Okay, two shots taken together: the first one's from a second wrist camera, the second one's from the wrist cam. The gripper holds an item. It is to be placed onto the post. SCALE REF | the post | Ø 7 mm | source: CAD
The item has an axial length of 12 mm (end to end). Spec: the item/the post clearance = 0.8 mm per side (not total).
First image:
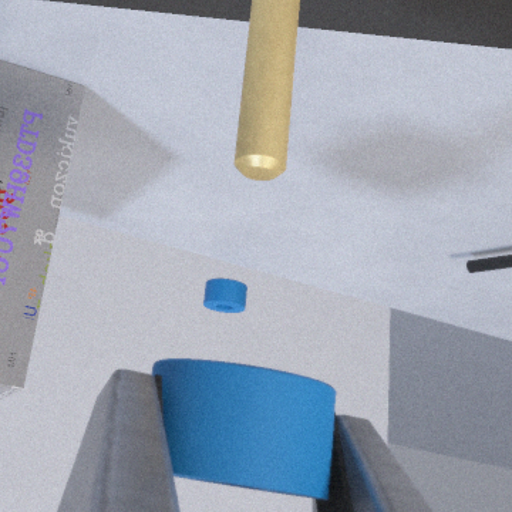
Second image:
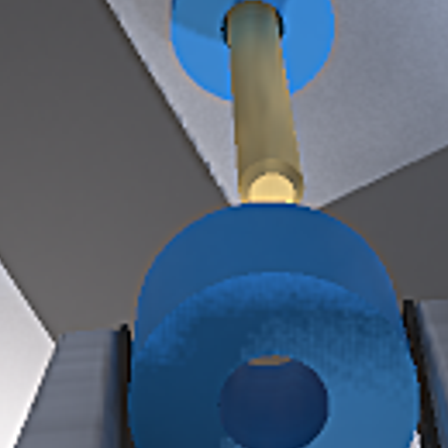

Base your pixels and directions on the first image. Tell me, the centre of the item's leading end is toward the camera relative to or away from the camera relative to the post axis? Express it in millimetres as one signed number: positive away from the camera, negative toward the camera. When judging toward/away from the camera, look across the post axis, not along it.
+3.2
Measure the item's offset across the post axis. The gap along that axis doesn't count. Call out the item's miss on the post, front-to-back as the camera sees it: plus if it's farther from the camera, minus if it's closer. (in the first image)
+3.2 mm
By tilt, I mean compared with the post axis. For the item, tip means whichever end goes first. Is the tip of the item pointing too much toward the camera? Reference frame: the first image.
Yes
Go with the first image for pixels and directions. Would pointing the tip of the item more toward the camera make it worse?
Yes
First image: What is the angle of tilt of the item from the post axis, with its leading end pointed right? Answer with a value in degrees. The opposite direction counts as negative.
+2
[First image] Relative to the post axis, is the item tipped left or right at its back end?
left
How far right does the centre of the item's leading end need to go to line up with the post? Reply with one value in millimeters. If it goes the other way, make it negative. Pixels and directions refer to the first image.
-0.5
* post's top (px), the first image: [259, 173]
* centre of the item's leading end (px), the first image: [243, 376]
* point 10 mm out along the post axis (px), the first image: [252, 245]
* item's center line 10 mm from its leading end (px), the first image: [233, 463]
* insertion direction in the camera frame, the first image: [0.12, -0.87, 0.47]
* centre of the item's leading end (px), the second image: [266, 320]
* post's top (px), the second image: [272, 194]
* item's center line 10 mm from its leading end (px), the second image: [272, 388]
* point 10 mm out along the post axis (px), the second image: [278, 246]
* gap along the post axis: 25.7 mm
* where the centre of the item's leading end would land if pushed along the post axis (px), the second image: [252, 172]
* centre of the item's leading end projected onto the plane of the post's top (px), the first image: [261, 183]
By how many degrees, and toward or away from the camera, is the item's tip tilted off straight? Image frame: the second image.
4 degrees, away from the camera.
